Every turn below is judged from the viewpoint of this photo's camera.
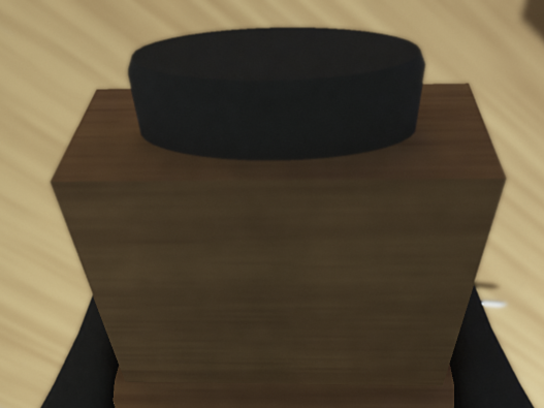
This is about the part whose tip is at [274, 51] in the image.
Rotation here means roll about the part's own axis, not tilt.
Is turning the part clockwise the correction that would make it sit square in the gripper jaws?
no

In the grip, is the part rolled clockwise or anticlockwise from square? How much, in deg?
clockwise, 2°
